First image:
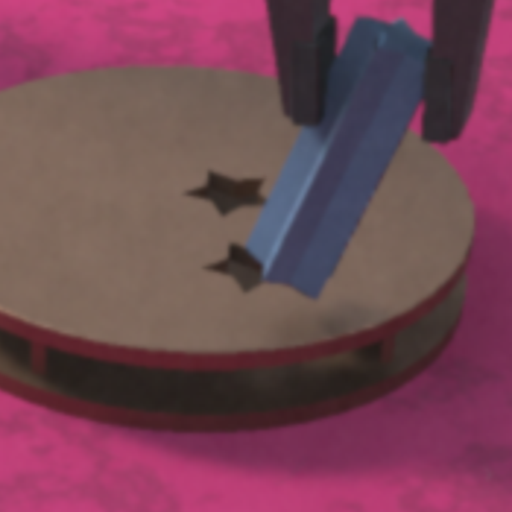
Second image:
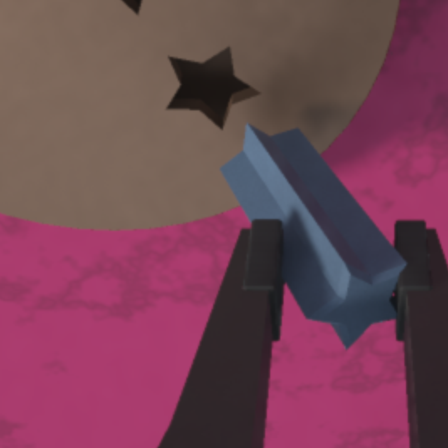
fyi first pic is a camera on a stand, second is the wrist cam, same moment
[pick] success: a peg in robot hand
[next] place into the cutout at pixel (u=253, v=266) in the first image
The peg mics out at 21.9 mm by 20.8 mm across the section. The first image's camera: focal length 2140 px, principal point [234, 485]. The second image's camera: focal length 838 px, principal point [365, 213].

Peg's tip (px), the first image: [286, 273]
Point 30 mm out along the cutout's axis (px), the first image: [261, 155]
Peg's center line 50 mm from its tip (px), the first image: [377, 91]
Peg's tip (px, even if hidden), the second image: [262, 156]
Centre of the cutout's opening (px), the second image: [209, 87]
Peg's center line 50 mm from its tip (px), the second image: [337, 266]
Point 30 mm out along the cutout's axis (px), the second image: [202, 158]
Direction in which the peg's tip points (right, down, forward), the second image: [-0.40, -0.50, 0.77]
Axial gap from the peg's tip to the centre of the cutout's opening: 0.92 cm
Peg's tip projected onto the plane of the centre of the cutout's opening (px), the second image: [262, 136]
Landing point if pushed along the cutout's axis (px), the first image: [283, 307]

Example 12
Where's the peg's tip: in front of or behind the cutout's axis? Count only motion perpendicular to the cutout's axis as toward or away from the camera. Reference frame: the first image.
In front

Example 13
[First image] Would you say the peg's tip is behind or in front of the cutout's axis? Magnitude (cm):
In front, 1.75 cm

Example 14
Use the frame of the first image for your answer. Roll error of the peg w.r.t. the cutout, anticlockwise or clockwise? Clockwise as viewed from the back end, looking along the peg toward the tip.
Clockwise

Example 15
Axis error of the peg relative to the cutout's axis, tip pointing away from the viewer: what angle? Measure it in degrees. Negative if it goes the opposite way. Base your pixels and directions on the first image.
-1

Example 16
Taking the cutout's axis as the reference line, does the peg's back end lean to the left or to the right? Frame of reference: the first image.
Right

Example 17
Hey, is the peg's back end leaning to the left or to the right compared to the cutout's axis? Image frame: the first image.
Right

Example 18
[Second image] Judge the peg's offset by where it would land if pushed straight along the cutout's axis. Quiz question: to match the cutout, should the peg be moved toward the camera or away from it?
Toward it

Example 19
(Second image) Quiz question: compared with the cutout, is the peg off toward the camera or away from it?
Away from it

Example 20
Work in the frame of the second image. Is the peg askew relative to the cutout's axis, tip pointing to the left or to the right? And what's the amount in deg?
Left, 17°

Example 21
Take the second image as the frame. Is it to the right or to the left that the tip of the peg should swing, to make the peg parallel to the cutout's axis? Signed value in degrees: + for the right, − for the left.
17
